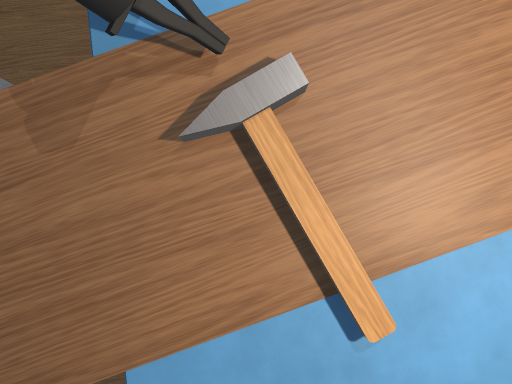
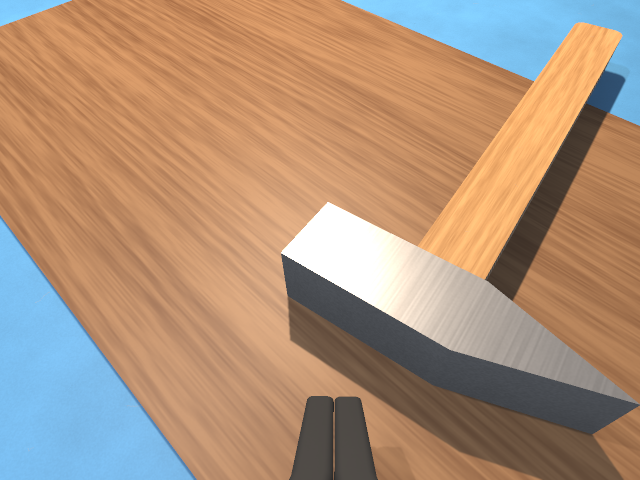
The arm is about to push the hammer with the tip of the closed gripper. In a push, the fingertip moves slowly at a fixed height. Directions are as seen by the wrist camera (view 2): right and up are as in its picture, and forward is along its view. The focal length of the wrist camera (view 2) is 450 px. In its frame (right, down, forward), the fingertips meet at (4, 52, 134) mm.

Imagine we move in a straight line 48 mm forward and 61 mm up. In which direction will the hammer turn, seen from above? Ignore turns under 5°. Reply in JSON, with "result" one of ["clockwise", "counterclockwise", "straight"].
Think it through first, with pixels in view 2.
The push goes from (334, 413) to (329, 216).
In view 2, it goes mostly up.
The center of mass is at (428, 283). Projected to the push's height, it's at (433, 268).
The push's line passes left of the center of mass.
Pushing up, left of the center of mass, turns it clockwise.
Answer: {"result": "clockwise"}

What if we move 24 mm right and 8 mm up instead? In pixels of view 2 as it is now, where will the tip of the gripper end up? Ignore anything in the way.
(415, 387)

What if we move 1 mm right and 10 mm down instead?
(338, 446)

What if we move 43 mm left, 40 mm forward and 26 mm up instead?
(219, 305)

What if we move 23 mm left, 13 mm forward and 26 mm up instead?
(261, 317)

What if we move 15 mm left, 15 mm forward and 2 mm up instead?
(287, 390)
